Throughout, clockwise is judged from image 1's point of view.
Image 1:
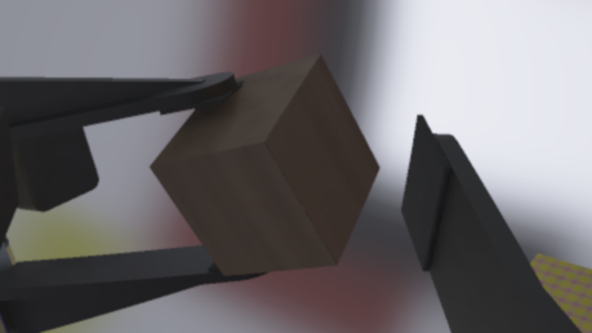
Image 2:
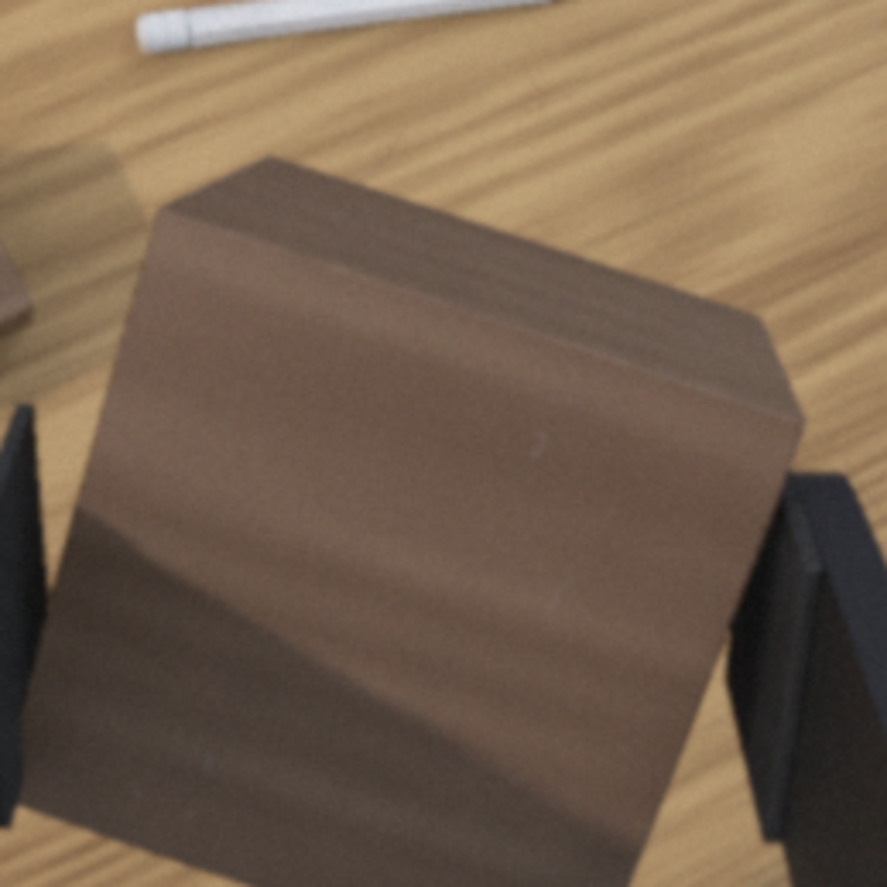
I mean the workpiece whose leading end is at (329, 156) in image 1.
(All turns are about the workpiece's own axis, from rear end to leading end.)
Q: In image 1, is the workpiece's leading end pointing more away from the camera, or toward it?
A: toward
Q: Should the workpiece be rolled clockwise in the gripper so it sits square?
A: yes
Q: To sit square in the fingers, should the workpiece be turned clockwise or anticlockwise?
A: clockwise
